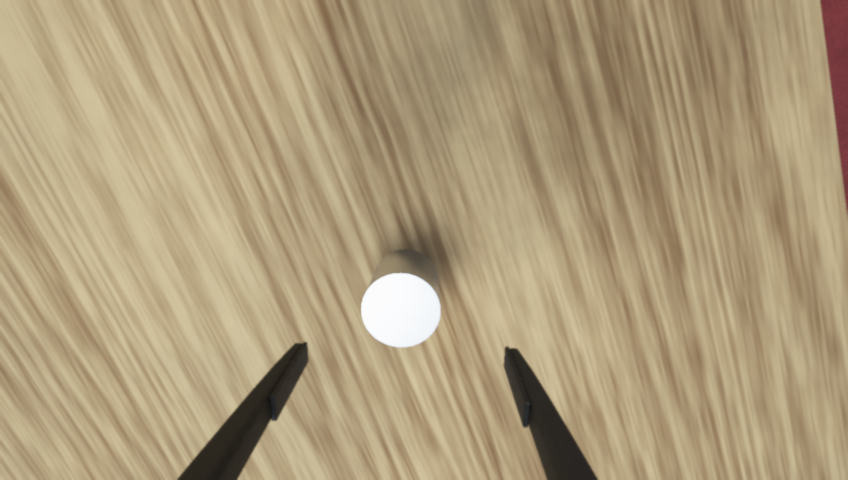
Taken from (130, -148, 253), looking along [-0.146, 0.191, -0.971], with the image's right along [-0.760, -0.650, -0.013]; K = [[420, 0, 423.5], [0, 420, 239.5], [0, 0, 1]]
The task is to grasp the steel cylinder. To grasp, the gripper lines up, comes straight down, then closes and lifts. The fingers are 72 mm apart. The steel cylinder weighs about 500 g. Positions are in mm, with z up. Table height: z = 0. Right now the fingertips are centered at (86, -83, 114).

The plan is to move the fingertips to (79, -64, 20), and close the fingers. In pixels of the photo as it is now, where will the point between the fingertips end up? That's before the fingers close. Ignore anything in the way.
(403, 303)

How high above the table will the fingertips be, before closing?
20 mm

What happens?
It's held firmly, and lifts cleanly.
